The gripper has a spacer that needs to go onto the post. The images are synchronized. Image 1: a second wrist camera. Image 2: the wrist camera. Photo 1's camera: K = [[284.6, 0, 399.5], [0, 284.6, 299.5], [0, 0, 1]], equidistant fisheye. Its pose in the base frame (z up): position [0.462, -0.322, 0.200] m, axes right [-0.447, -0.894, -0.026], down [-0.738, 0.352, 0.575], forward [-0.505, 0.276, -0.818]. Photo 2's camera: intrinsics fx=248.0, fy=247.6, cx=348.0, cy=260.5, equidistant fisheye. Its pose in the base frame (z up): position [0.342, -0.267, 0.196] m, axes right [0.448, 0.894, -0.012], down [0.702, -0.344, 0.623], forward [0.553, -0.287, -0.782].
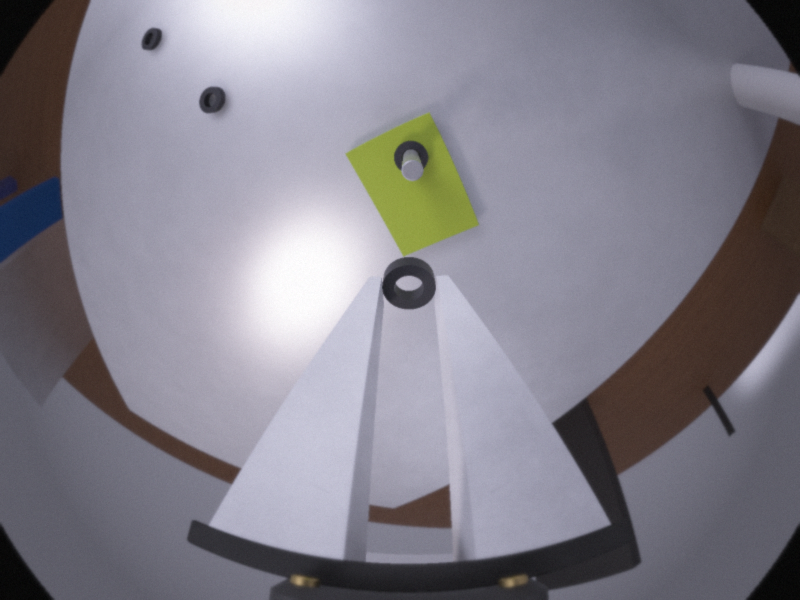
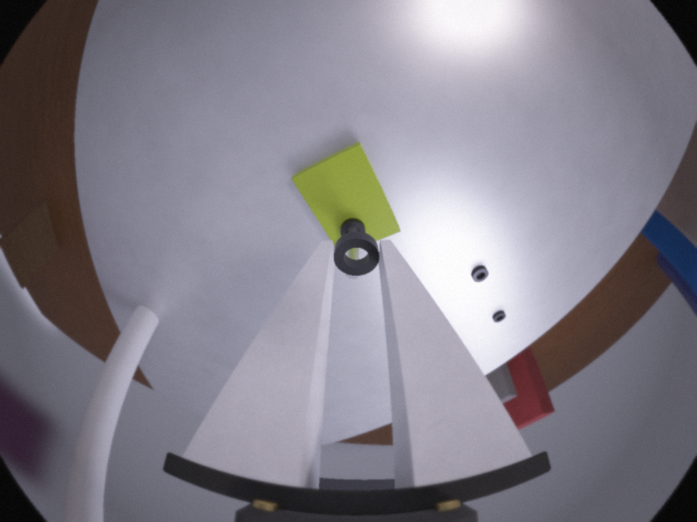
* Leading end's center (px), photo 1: (408,279)
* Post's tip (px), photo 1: (412,170)
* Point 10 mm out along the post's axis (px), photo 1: (412,174)
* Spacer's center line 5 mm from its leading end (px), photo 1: (409,285)
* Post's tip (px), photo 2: (353,274)
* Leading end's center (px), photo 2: (356,249)
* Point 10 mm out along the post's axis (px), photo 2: (353,285)
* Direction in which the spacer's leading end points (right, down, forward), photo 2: [0.02, -0.60, 0.80]
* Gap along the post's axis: 26.8 mm
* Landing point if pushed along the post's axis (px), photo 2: (355,222)
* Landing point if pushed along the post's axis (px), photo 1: (408,251)
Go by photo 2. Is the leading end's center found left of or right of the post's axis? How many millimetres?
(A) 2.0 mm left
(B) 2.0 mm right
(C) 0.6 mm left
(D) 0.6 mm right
B
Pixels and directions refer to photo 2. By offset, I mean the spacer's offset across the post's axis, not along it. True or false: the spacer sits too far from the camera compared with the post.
False
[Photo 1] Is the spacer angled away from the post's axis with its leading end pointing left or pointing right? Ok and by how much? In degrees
0°
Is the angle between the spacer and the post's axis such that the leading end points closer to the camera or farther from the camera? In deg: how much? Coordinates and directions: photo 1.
2° closer
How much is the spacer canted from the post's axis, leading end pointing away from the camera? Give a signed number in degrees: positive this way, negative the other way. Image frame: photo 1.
-2
